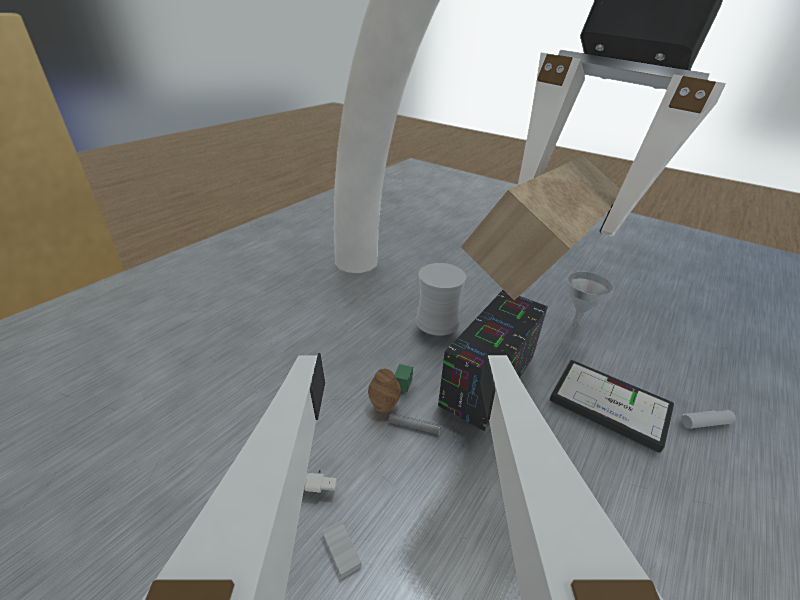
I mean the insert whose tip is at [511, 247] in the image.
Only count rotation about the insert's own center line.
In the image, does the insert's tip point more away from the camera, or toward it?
toward
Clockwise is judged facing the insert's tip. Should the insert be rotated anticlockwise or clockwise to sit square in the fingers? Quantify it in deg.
anticlockwise, 24.7°
